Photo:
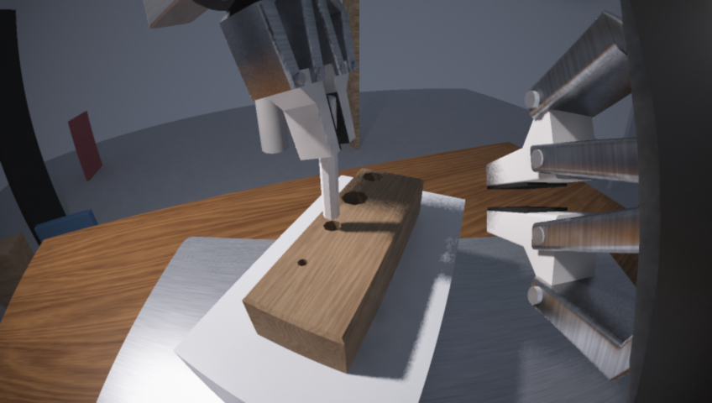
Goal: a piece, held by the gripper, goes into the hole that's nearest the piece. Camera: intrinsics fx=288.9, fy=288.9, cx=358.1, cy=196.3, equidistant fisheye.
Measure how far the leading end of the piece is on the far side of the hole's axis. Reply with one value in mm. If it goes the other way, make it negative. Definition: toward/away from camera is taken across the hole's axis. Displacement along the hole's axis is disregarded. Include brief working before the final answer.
Tip at (331, 215), hole at (332, 225)
Gap along the axis ≈ 7.2 mm
Pushed straight in, it lands at (332, 226)
Its miss has a component of 1.1 px nearer to the camera
Scale that way ≈ 1.11 px/mm
Offset = 1.1 / 1.11 = 1.0 mm
Answer: -1.0
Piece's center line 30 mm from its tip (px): (328, 163)
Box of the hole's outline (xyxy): [323, 220, 341, 231]
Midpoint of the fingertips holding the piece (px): (329, 148)
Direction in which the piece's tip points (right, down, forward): [0.00, 0.86, 0.52]
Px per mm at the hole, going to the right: 1.8
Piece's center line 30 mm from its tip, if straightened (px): (328, 163)
